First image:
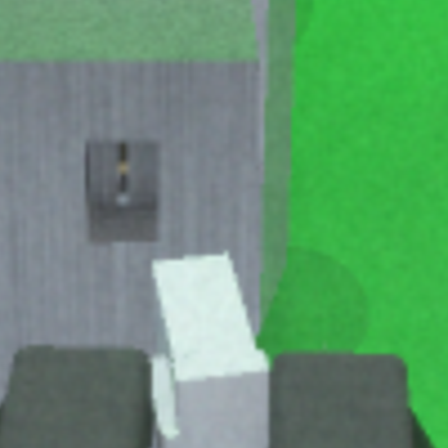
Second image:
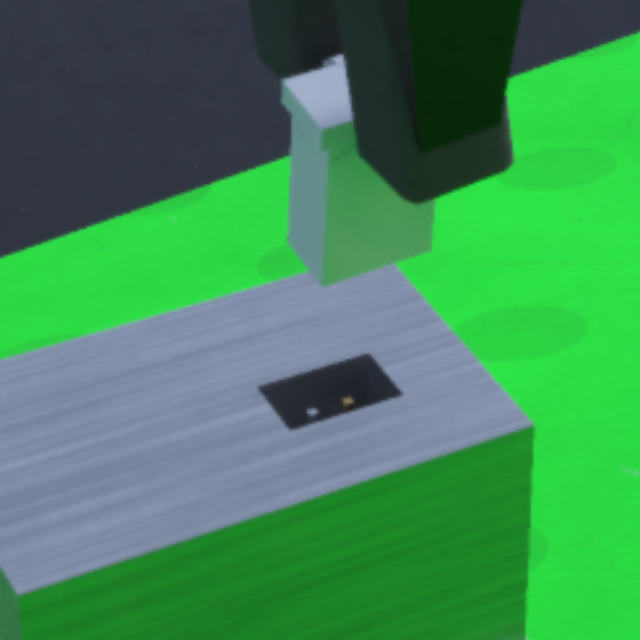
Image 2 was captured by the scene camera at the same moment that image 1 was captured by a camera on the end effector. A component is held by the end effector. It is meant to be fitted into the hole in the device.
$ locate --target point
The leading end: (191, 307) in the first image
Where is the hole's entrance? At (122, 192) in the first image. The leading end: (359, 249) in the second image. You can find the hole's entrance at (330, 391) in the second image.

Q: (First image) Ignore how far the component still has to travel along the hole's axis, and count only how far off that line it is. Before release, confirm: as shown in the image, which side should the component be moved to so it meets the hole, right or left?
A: Left
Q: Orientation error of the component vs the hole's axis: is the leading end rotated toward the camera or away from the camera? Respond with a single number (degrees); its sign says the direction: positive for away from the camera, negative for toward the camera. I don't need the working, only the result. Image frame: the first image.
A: -0.7
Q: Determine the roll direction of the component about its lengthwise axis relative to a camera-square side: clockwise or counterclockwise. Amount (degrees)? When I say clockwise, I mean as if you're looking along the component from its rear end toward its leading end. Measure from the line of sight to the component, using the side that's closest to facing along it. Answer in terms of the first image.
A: 9.9 degrees clockwise
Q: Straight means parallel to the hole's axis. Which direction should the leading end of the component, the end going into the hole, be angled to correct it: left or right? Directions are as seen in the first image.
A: right
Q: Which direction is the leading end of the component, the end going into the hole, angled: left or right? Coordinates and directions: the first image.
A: left
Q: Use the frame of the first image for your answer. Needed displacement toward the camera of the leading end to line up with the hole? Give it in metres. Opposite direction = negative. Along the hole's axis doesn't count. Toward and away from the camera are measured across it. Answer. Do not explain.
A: 0.0002
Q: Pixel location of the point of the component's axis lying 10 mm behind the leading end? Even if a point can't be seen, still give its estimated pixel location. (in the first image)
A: (211, 389)
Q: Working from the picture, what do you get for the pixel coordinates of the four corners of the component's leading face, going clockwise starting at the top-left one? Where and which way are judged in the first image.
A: (151, 260), (227, 251), (229, 353), (156, 362)
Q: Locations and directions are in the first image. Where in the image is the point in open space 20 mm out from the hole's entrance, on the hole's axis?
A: (116, 329)
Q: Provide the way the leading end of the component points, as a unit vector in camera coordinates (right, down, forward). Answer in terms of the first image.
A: [-0.21, -0.41, 0.89]
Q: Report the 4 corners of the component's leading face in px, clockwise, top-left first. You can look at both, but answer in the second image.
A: (286, 244), (395, 209), (431, 253), (321, 290)
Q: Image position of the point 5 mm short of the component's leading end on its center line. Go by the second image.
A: (362, 198)
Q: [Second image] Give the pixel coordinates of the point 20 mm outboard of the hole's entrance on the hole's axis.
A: (330, 177)
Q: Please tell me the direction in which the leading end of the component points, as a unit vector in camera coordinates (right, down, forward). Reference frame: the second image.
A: [-0.14, 0.79, 0.59]
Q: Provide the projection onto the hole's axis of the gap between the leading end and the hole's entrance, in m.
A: 0.0169
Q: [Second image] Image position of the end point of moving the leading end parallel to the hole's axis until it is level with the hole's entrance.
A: (357, 430)
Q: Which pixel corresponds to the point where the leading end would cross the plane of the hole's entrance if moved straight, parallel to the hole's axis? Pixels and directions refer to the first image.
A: (188, 194)
